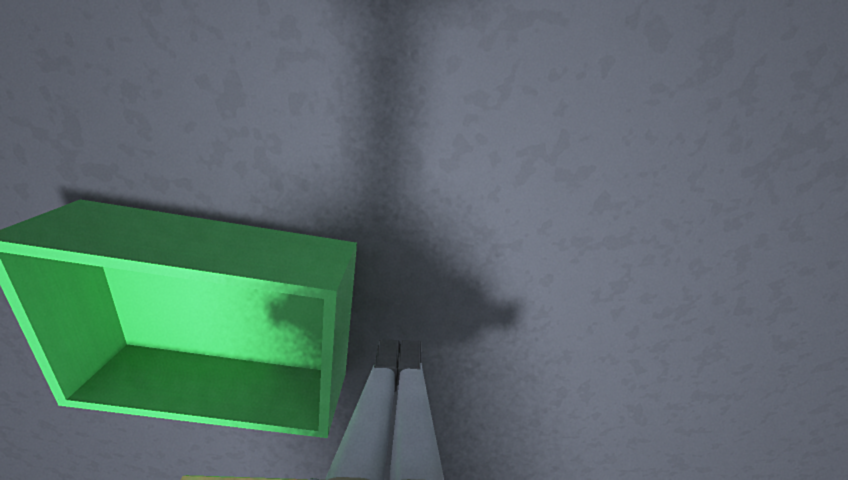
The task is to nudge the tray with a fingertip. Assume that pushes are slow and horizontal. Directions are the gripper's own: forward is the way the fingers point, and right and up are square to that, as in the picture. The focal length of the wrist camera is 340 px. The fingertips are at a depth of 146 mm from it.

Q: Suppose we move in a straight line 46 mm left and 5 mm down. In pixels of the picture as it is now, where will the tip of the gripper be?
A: [295, 357]

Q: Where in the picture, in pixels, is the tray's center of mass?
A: [215, 316]

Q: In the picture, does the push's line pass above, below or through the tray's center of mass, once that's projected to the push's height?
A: Below it

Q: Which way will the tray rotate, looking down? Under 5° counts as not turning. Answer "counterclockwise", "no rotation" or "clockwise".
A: clockwise

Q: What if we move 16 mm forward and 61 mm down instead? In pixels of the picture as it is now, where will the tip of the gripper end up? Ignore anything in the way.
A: [403, 412]

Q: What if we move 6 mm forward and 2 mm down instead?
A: [401, 345]

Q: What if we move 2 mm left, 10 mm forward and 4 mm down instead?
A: [398, 340]

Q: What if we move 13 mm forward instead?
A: [402, 330]

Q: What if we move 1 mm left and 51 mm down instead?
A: [398, 426]

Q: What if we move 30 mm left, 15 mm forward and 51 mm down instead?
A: [348, 398]
